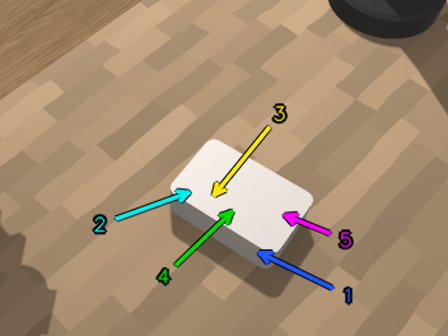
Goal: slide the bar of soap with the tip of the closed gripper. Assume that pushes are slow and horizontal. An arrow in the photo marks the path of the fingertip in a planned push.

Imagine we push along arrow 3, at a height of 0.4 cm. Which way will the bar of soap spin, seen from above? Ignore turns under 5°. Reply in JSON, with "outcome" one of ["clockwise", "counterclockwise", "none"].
{"outcome": "counterclockwise"}
